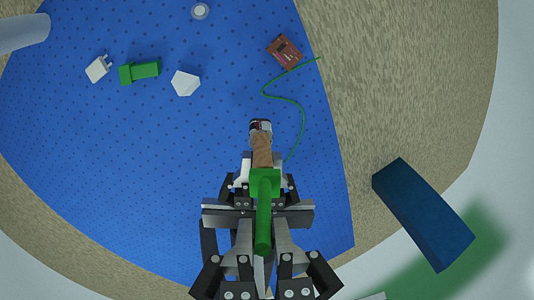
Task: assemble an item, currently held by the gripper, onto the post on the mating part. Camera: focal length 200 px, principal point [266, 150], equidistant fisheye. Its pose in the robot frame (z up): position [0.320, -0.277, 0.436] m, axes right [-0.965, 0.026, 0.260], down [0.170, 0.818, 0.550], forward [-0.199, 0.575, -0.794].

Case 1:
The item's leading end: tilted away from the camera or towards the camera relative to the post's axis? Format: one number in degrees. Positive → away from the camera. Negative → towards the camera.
1.8
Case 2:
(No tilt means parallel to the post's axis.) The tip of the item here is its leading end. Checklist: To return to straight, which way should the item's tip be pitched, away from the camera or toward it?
The tip should be pitched 1.8° toward the camera.
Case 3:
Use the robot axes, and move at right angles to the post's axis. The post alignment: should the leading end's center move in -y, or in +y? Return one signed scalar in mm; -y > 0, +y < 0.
-1.6
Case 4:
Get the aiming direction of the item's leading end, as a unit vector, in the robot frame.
[-0.28, 0.03, -0.96]
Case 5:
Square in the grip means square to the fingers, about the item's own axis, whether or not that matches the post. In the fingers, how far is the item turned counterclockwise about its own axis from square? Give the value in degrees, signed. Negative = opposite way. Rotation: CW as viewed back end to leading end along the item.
-0.1
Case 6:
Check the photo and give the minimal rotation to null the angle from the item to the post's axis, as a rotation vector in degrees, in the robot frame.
[-2, -4, 0]
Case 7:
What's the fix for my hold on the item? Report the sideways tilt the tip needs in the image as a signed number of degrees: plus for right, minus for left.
-4.3°
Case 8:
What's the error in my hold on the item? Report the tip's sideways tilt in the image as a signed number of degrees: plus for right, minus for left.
4.3°
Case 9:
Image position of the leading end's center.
[265, 179]
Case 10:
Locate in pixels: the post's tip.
[262, 174]
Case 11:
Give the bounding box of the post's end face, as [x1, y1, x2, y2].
[252, 166, 274, 181]
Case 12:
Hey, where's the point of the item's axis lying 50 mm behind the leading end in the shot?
[263, 231]
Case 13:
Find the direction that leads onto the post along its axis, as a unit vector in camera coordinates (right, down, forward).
[-0.06, -0.57, 0.82]
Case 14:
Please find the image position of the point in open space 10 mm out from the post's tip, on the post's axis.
[263, 182]
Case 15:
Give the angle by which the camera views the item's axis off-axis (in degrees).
42.0 deg
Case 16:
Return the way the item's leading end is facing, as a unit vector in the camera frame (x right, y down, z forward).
[0.02, -0.55, 0.83]
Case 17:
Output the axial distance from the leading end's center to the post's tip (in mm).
8.9 mm
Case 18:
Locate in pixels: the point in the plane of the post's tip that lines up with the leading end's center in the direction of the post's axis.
[264, 172]
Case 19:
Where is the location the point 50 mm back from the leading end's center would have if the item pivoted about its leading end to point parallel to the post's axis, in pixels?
[269, 232]
